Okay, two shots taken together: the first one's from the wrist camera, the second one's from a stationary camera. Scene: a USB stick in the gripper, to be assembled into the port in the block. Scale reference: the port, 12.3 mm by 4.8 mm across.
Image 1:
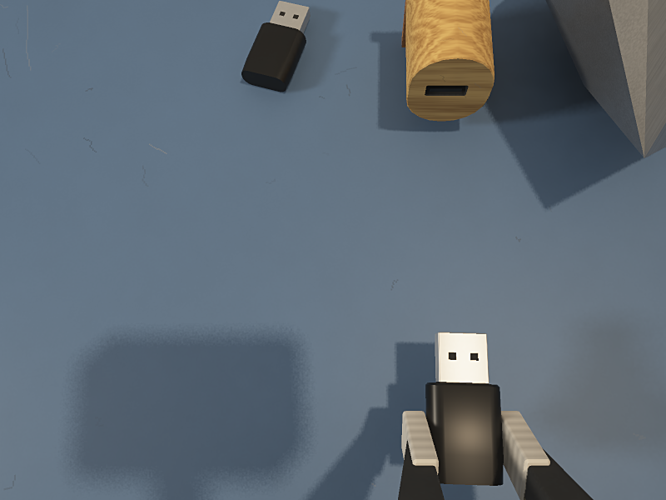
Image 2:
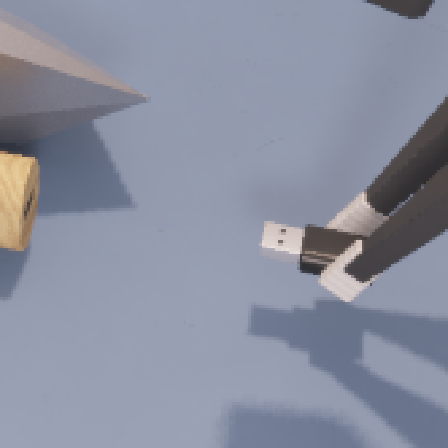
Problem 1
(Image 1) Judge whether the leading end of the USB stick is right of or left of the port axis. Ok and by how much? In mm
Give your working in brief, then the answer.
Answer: Tip at (460, 333), port at (446, 90)
Gap along the axis ≈ 72.7 mm
Pushed straight in, it lands at (450, 84)
Its miss has a component of 4.8 px right
Scale that way ≈ 3.48 px/mm
Offset = 4.8 / 3.48 = 1.4 mm
So: right, 1.4 mm
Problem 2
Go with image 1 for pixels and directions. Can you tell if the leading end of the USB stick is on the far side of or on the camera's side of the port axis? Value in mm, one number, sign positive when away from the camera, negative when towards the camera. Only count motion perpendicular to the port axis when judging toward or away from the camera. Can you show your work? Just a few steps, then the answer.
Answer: Image 1: tip at (460, 333), port at (446, 90)
Image 2: tip at (262, 238), port at (29, 204)
Let g be the gap along the axis, d the offset away from image 1's camera, and s the offset to the right in image 1
s ≈ 1.4 mm
In image 1 it looks 57.4 mm out along the axis: 0.81 g + 0.59 d = 57.4
In image 2 it looks -2.7 mm across the axis (down is positive): 0.62 d - 0.79 s = -2.7
Solving: g = 72.7 mm, d = -2.6 mm
So: -2.6
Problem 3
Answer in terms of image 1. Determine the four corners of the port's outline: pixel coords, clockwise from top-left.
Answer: (426, 85), (468, 85), (465, 95), (424, 95)
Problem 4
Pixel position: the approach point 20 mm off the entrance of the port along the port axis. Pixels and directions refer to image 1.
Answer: (448, 150)
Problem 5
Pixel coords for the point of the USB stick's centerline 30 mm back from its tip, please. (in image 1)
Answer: (464, 463)
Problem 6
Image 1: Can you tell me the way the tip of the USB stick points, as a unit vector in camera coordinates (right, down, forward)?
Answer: [0.03, -0.97, 0.26]
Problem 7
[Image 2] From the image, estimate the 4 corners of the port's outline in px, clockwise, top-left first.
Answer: (34, 186), (33, 197), (24, 222), (24, 210)
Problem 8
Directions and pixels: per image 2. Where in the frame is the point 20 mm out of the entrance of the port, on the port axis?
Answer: (91, 215)
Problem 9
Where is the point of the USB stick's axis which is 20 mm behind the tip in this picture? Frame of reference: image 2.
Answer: (328, 253)
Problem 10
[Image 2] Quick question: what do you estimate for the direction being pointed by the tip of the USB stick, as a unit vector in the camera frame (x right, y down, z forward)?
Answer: [-0.95, -0.17, 0.25]
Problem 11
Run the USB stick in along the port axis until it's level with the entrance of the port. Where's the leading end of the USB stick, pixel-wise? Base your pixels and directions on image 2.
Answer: (30, 195)
